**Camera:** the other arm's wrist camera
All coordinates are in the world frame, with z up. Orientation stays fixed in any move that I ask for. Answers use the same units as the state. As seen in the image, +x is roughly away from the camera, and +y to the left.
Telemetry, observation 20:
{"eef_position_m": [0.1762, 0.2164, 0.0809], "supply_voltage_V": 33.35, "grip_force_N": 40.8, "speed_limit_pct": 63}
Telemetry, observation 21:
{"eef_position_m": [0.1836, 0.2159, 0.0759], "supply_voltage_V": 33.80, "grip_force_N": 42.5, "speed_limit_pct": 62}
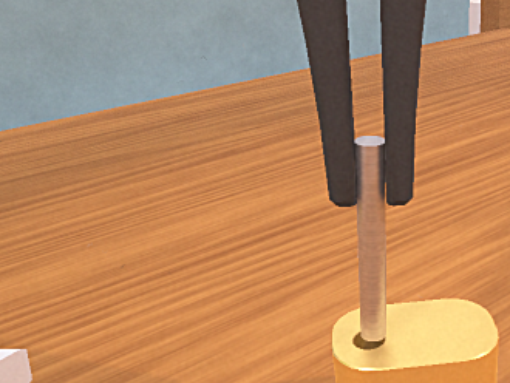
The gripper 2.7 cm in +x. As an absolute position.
[0.2106, 0.2159, 0.0759]

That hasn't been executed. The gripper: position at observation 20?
[0.1762, 0.2164, 0.0809]

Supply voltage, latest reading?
33.80 V

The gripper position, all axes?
[0.1836, 0.2159, 0.0759]

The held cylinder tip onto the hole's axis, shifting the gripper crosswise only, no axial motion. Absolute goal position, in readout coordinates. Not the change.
[0.1843, 0.2172, 0.0759]
